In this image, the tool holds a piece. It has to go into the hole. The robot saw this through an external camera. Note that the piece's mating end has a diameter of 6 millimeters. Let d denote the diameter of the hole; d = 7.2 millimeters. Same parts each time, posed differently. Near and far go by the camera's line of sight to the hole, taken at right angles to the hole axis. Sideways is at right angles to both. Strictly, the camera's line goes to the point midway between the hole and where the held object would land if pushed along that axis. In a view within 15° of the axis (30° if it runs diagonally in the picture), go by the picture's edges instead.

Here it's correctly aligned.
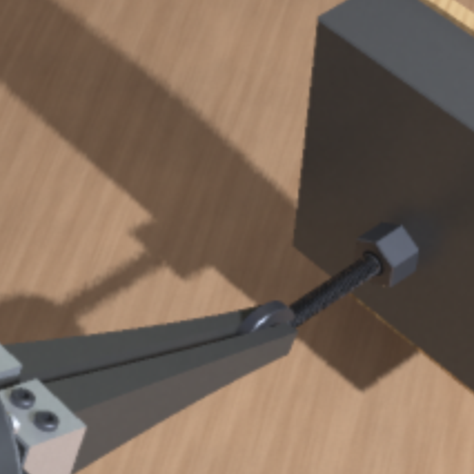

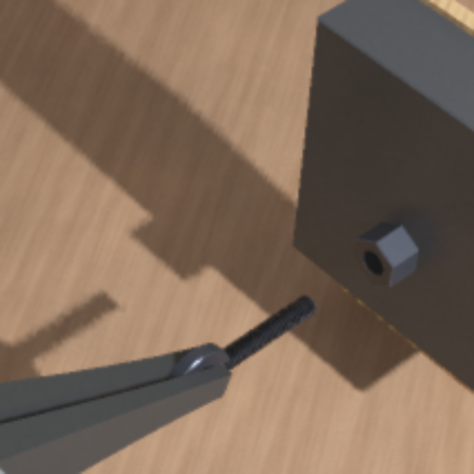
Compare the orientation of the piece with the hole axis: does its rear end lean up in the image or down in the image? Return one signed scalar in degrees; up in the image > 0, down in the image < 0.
0.0

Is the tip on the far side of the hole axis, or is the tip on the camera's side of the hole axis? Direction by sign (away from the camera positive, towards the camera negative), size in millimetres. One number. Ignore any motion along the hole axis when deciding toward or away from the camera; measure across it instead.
7.2
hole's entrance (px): (372, 263)
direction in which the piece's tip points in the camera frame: [0.76, -0.46, 0.46]

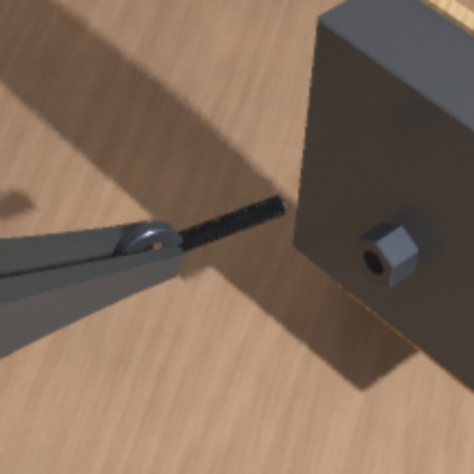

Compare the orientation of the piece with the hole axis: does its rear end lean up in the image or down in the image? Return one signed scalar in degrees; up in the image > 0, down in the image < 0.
11.0

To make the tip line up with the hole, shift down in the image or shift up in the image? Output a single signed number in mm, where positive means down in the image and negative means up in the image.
25.6

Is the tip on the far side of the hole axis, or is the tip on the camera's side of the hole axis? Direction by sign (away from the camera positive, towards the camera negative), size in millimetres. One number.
2.8
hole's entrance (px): (372, 263)
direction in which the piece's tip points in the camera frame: [0.89, -0.33, 0.31]

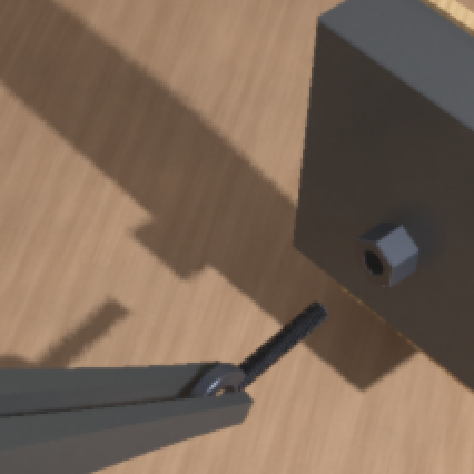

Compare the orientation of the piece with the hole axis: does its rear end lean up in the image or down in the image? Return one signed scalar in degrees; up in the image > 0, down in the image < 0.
-5.5

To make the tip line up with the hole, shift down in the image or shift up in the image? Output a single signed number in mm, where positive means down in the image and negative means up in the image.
-2.6

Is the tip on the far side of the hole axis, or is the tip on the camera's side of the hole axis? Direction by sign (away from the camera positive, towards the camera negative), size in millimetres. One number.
5.0
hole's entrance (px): (372, 263)
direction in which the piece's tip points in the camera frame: [0.72, -0.55, 0.43]

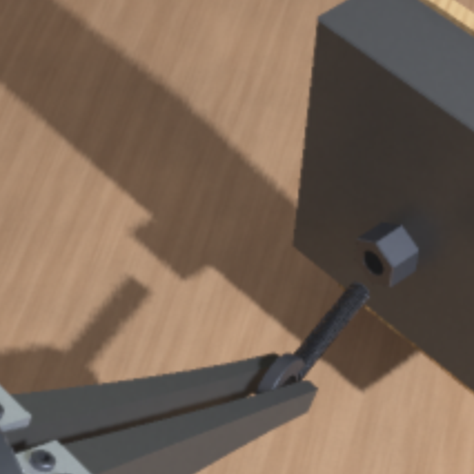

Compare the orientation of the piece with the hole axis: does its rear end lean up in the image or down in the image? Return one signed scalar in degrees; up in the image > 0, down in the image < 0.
-13.8

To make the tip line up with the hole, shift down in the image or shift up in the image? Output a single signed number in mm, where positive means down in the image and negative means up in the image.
-3.9

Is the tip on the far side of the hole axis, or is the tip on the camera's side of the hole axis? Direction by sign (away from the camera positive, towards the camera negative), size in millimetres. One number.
-2.3
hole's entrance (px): (372, 263)
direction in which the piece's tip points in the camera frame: [0.58, -0.62, 0.53]

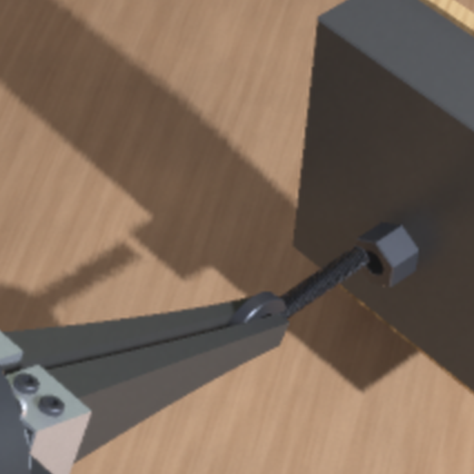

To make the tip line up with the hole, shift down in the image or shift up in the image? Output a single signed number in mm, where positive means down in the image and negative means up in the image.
3.5

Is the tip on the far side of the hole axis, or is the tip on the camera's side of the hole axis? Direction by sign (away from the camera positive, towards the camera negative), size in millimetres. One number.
-1.5
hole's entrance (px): (372, 263)
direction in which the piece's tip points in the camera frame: [0.73, -0.45, 0.51]

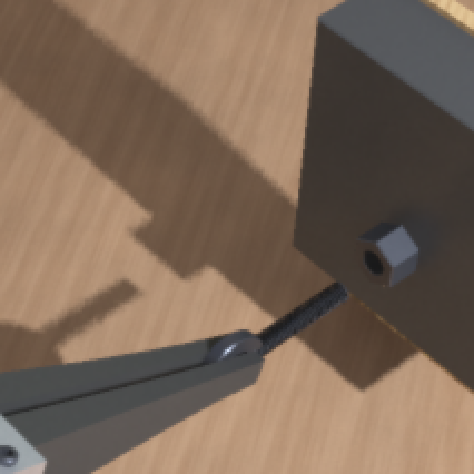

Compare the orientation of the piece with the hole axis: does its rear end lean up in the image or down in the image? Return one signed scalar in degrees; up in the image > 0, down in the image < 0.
0.0

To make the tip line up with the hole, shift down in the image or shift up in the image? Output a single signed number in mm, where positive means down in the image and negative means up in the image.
-1.4

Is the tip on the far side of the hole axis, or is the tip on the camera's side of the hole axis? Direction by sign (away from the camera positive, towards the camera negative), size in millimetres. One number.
3.1
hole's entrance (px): (372, 263)
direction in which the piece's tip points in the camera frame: [0.76, -0.46, 0.46]

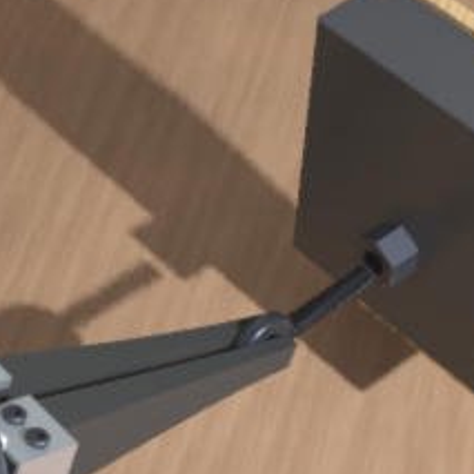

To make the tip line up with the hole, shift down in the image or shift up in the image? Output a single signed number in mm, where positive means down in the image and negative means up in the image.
-1.3

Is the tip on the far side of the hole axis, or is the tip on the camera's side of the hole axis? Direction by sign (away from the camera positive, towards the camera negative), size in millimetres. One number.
1.3
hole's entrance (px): (372, 263)
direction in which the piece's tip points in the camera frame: [0.73, -0.46, 0.51]
